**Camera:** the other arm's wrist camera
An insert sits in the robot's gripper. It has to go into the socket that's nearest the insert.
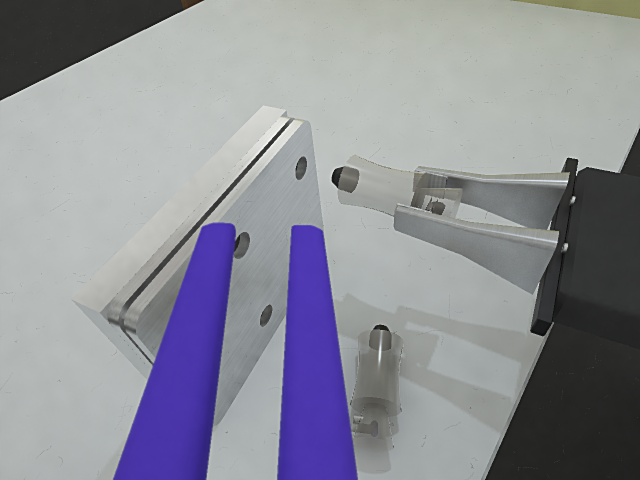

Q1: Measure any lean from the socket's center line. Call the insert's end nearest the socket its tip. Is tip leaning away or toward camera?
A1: away
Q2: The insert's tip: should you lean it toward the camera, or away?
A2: toward
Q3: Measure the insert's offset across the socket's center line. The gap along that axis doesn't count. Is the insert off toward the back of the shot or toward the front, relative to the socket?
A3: Toward the front
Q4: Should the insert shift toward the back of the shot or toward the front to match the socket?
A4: Toward the back
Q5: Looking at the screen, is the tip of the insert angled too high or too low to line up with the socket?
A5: Too high
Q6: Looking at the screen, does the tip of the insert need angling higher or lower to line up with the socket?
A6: Lower
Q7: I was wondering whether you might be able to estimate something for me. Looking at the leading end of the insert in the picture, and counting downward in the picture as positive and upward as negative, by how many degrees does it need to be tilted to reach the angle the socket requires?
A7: +2°
